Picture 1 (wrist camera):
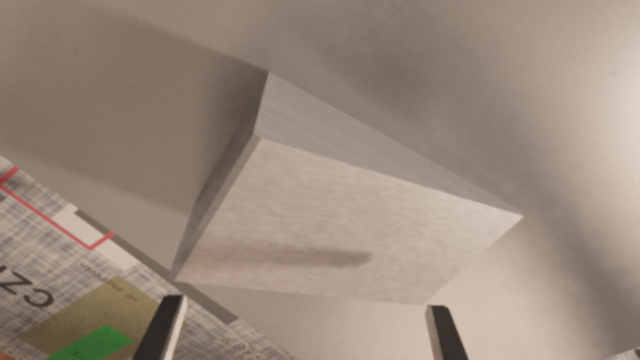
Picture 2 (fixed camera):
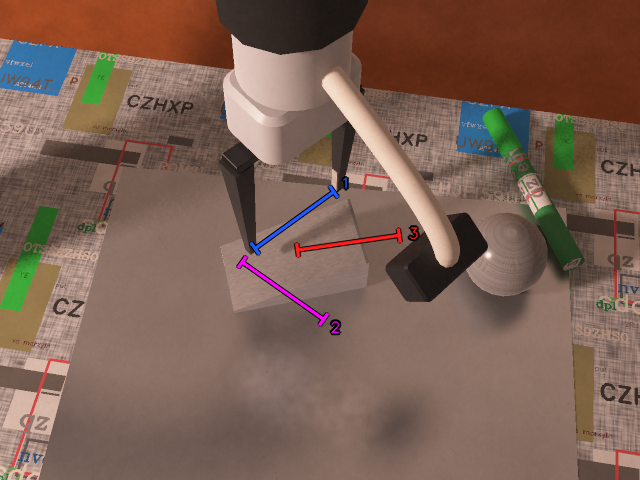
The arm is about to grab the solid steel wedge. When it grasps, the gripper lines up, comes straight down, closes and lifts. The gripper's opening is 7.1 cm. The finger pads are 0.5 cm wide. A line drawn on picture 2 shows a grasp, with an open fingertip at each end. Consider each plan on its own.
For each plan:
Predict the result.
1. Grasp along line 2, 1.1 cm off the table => It slips out of the fingers as they lift.
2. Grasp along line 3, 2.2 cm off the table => It slips out of the fingers as they lift.
